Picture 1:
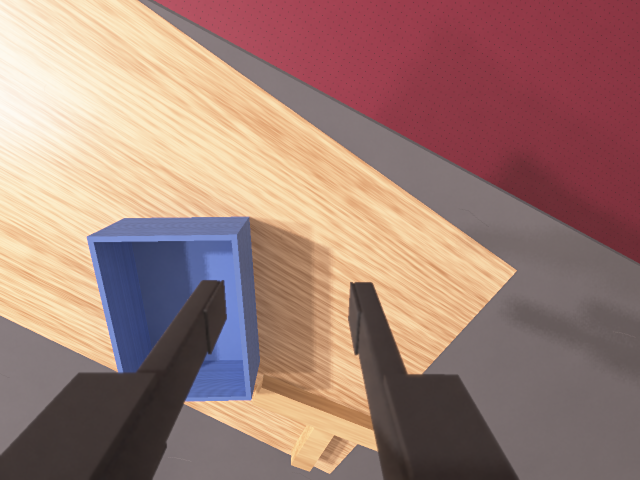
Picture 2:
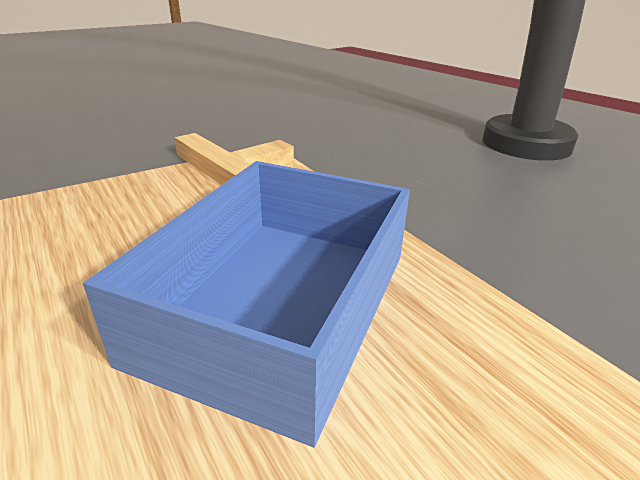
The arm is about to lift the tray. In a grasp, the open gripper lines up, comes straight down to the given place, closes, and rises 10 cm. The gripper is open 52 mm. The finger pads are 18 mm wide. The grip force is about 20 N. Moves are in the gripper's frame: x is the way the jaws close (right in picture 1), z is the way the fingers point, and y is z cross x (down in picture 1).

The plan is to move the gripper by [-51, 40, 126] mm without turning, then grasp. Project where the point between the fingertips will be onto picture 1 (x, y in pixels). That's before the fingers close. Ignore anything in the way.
[235, 268]

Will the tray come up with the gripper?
Yes

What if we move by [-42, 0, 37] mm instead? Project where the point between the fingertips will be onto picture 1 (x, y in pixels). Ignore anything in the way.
[212, 265]

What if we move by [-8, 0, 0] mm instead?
[268, 300]

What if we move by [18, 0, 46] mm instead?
[326, 261]

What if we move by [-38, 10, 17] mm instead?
[210, 302]

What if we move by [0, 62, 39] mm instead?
[292, 362]

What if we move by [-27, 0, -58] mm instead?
[171, 405]

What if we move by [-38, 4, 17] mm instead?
[210, 289]

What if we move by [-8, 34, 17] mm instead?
[274, 344]
